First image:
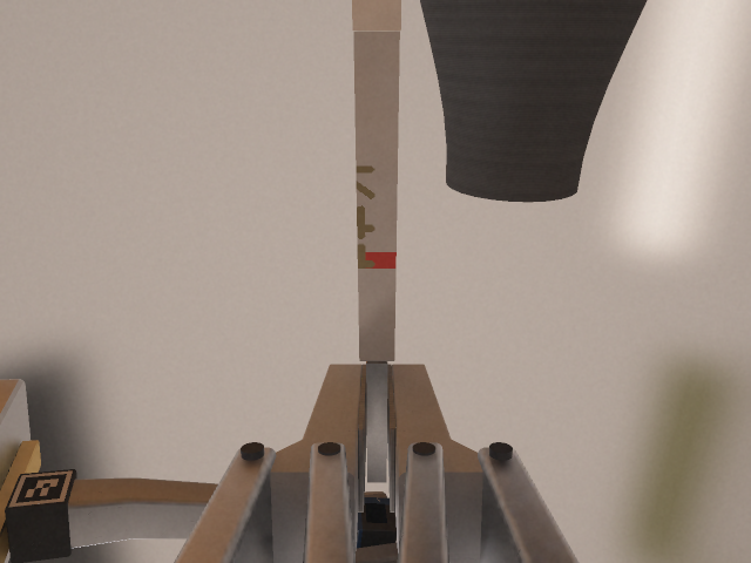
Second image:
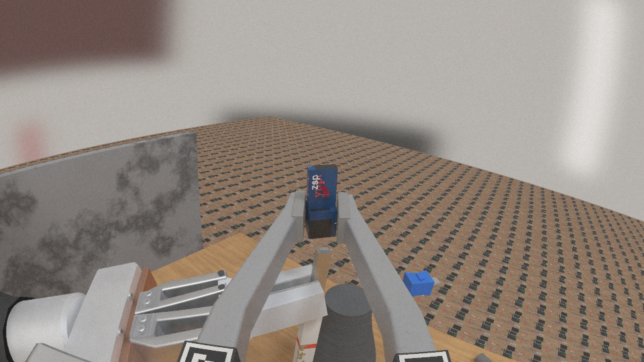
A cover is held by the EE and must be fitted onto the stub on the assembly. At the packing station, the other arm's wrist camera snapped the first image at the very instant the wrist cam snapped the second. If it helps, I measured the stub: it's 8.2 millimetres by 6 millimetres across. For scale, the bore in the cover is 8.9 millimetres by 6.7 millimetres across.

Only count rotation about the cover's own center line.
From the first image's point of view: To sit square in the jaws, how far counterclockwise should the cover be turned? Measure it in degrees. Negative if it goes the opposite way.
13

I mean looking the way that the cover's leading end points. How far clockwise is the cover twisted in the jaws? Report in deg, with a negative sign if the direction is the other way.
-13

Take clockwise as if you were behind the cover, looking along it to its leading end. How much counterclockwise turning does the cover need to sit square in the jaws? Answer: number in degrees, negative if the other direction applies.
-13

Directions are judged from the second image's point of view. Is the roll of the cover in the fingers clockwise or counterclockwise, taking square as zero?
counterclockwise

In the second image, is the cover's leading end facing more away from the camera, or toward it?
away
